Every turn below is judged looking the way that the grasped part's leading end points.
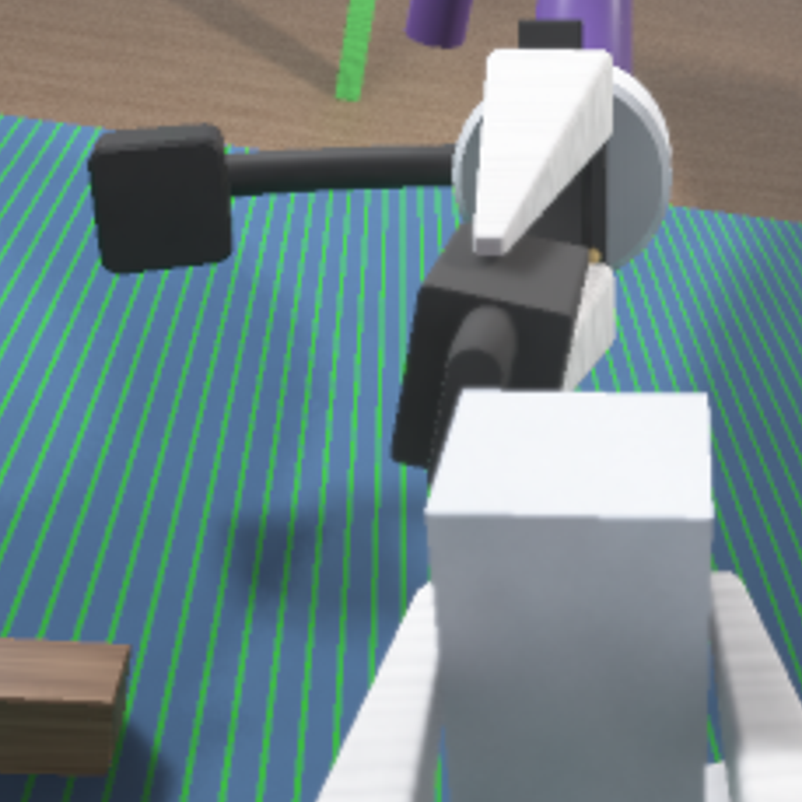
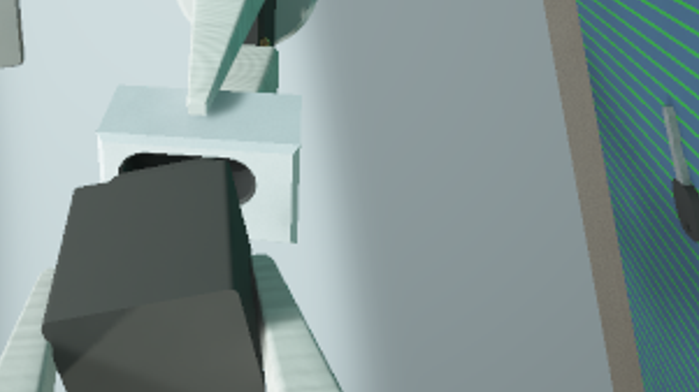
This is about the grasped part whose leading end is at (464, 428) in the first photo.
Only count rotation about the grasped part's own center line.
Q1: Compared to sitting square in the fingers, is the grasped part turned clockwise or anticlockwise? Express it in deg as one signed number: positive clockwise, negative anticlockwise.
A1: -11.9
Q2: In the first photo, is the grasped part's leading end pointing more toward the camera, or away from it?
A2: toward
